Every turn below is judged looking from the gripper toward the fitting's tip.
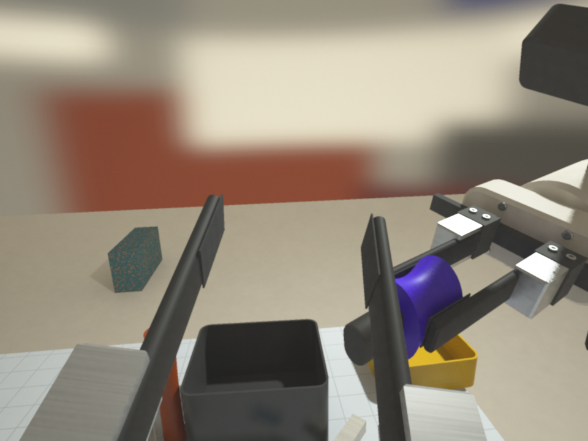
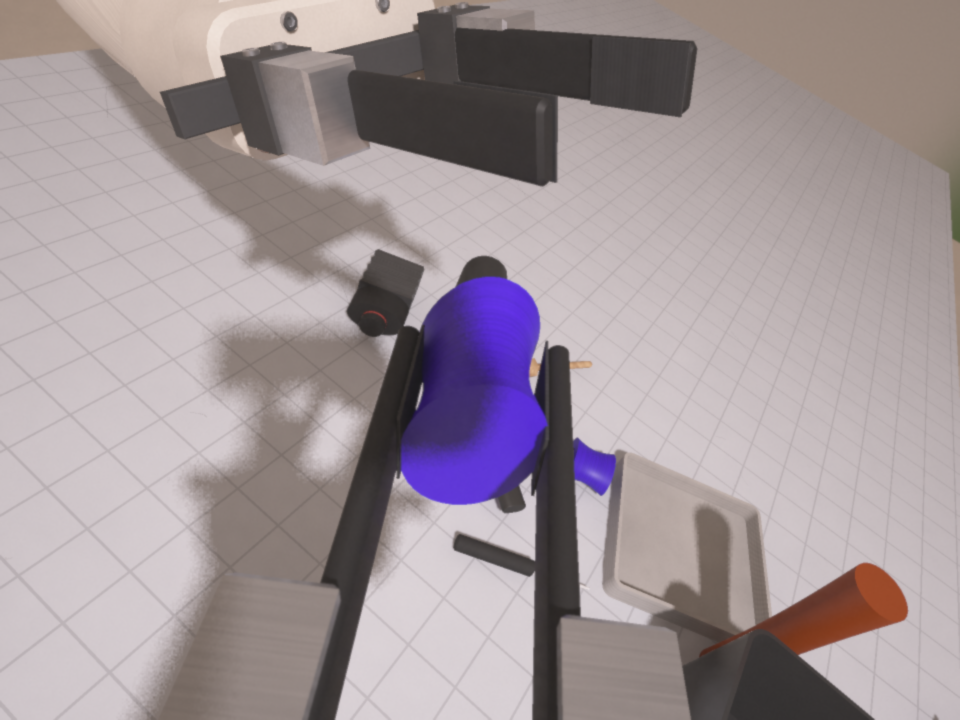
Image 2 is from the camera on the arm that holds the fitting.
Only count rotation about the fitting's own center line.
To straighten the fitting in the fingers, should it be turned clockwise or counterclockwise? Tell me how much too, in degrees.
15 degrees counterclockwise
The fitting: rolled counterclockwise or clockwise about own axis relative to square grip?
Clockwise
